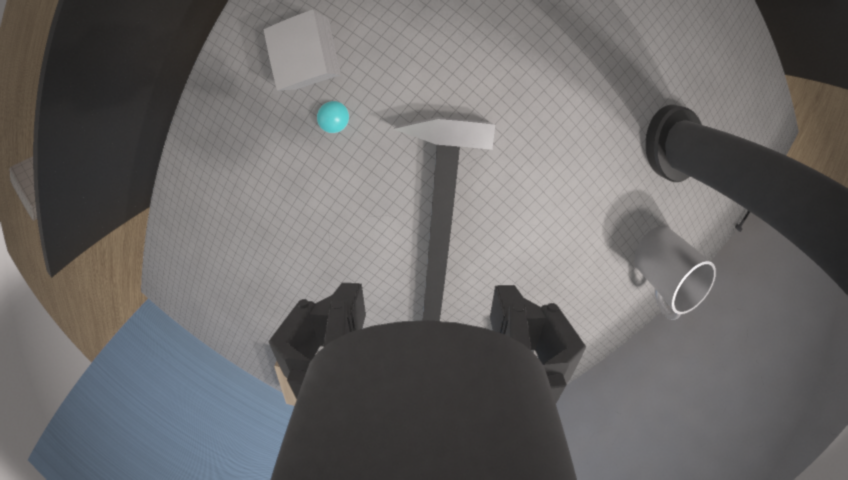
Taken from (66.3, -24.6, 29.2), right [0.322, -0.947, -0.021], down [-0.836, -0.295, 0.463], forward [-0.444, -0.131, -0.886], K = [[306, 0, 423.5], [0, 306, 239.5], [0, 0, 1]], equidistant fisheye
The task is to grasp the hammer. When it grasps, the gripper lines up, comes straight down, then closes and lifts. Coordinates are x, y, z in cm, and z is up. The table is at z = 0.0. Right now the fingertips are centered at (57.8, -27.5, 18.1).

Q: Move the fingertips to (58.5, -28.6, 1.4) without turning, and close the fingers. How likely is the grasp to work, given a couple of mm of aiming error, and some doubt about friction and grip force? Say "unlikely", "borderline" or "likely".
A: borderline

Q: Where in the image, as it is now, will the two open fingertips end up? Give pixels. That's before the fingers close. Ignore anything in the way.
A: (411, 185) and (474, 186)

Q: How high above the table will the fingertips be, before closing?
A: 1.4 cm

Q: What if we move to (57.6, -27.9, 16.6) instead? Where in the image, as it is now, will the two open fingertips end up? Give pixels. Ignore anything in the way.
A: (376, 286) and (492, 288)

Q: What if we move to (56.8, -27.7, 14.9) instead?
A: (374, 279) and (478, 281)

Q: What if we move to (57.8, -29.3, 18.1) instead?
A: (401, 310) and (524, 310)

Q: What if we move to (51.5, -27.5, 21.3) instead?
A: (332, 417) and (444, 425)

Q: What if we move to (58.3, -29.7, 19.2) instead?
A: (410, 320) and (542, 318)

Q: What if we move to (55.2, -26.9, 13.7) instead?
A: (358, 284) and (453, 286)

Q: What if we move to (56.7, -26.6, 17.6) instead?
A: (345, 304) and (465, 307)

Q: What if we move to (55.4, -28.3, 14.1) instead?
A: (380, 292) and (476, 294)
